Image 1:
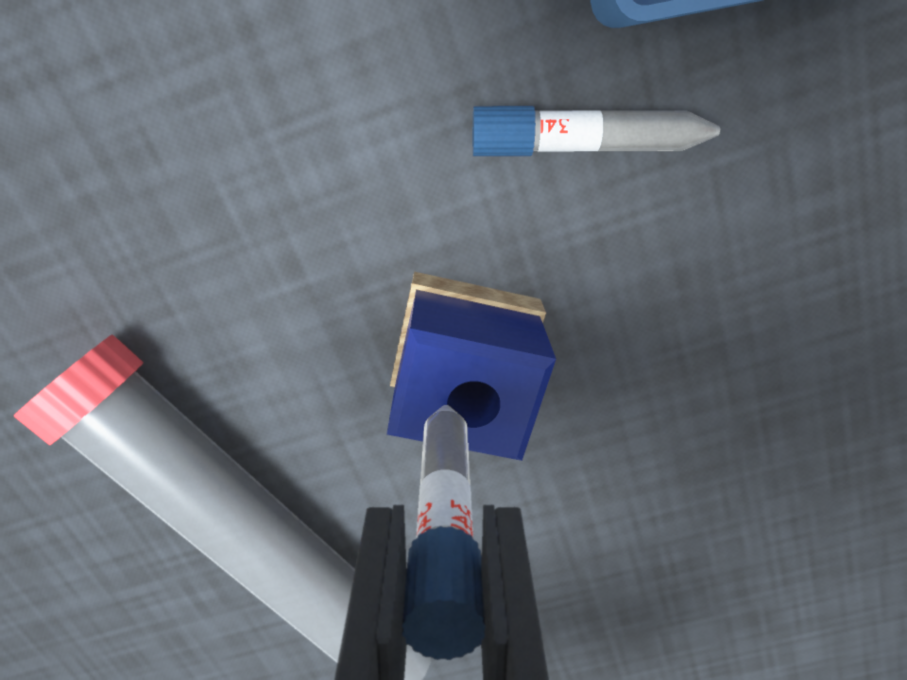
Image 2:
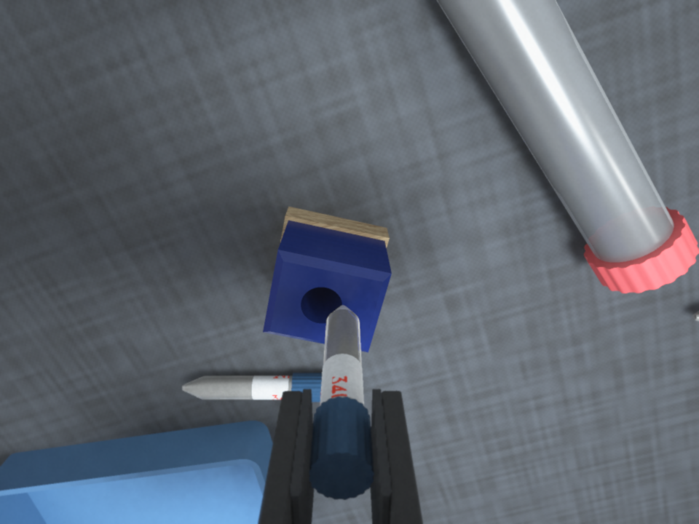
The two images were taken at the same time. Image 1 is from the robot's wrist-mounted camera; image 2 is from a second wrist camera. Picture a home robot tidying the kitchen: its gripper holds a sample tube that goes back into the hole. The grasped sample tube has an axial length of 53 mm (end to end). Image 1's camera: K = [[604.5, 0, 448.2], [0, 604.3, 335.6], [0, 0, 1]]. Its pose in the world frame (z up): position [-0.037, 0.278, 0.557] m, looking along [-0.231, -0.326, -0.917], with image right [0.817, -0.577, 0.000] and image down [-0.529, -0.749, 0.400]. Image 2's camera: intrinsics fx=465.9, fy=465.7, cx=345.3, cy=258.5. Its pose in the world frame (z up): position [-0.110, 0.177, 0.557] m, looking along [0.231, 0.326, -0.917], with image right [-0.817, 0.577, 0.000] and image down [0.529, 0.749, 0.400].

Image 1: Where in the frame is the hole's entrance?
(473, 404)
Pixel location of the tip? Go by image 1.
(445, 409)
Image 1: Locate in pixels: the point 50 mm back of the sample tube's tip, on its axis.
(444, 608)
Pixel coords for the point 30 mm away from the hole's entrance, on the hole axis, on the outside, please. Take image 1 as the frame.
(480, 498)
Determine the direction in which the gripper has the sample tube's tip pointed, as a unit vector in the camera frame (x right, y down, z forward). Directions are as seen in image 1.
[0.00, -0.40, 0.92]
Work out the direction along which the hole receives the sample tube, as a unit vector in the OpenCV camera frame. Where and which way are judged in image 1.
[0.00, -0.40, 0.92]
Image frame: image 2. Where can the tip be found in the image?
(343, 308)
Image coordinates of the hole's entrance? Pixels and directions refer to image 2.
(321, 305)
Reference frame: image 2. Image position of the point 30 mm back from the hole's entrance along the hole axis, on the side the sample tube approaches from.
(314, 376)
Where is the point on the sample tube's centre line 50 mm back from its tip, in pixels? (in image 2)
(341, 459)
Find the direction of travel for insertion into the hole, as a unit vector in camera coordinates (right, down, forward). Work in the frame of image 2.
[0.00, -0.40, 0.92]
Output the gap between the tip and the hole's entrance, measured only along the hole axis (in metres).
0.002 m
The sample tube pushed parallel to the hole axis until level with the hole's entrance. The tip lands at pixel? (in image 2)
(343, 305)
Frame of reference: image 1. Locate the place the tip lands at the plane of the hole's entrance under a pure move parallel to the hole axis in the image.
(445, 405)
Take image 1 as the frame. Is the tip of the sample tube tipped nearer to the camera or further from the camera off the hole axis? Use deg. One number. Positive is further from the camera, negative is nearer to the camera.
0
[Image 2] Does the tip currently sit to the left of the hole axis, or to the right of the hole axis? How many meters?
Right, 0.006 m
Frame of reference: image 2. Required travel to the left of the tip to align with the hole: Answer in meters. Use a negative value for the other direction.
0.006
